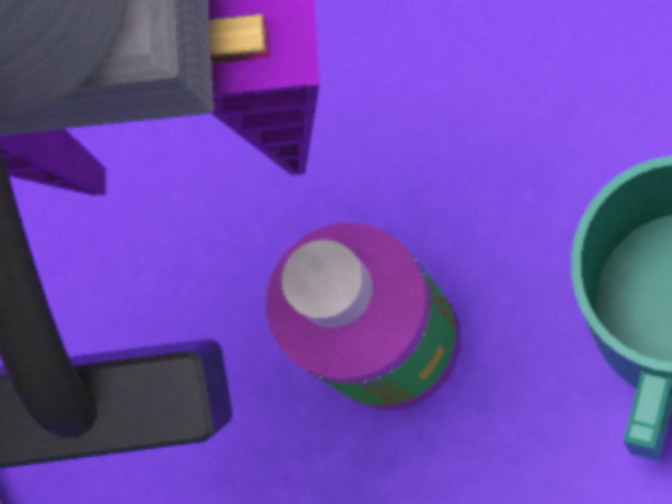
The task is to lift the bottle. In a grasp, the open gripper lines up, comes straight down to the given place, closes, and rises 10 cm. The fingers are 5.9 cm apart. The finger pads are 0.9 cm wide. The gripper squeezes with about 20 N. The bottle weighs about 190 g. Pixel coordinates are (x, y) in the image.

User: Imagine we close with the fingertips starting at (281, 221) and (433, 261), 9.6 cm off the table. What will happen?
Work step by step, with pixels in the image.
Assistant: Way in: clear.
The fingers overlap it by 0.4 cm from their tips.
They meet a corner or a slope.
That's too steep for friction to hold.
Answer: It slips out as the fingers close.
